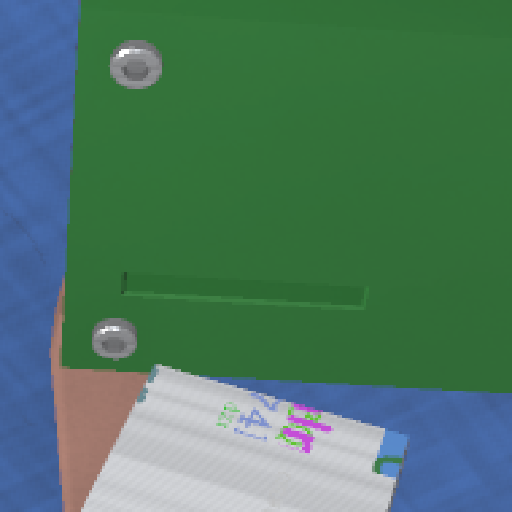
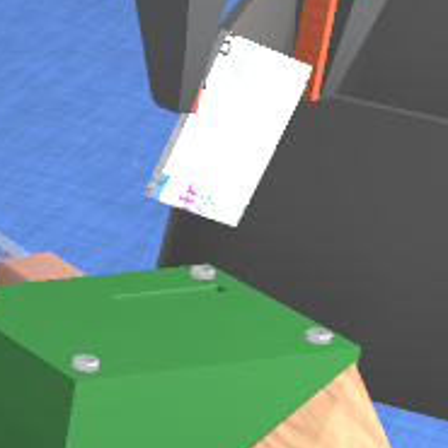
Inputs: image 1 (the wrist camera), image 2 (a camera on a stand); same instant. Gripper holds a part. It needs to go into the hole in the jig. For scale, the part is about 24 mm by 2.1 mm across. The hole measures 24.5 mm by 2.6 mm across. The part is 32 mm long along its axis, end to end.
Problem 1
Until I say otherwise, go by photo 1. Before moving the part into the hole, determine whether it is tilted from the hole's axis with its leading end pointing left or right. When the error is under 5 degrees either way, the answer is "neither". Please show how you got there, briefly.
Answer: Leading end at (279, 405)
10 mm back along its center line: (244, 492)
If it were straight, that would be at (283, 500)
The difference has a component of 38.8 px left
At about 11.73 px/mm, that's 38.8 / 11.73 = 3.3 mm
Its tail end leans asin(3.3 / 10) = 19° that way, so its leading end points right
Answer: Right
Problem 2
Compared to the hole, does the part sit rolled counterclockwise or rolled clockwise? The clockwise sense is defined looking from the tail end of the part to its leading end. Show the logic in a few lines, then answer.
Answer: Across its leading end, its midline runs from (155, 370) to (408, 442)
Matched to the hole, that would run from (156, 363) to (407, 449)
So it's rolled about 4° counterclockwise
Answer: Counterclockwise
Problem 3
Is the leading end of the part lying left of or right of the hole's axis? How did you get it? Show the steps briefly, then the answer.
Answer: Leading end at (279, 405), hole at (245, 291)
Gap along the axis ≈ 18.0 mm
Pushed straight in, it lands at (271, 261)
Its miss has a component of 27.5 px right
Scale that way ≈ 9.82 px/mm
Offset = 27.5 / 9.82 = 2.8 mm
Answer: Right
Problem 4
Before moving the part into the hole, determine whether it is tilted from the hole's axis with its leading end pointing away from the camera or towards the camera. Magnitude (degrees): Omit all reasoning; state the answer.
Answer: 3 degrees away
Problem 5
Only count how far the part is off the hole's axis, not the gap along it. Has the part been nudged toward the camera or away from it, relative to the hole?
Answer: Toward it
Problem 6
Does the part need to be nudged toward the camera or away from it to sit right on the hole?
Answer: Away from it
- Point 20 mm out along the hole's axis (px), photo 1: (250, 455)
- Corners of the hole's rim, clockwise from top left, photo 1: (126, 275), (365, 289), (362, 308), (124, 293)
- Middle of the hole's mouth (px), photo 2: (169, 293)
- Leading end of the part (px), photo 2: (190, 211)
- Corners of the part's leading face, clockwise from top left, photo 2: (142, 194), (228, 224), (235, 227), (149, 198)
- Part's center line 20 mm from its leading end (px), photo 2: (238, 110)
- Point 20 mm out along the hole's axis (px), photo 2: (187, 193)
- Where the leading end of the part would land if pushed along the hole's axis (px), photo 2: (173, 302)
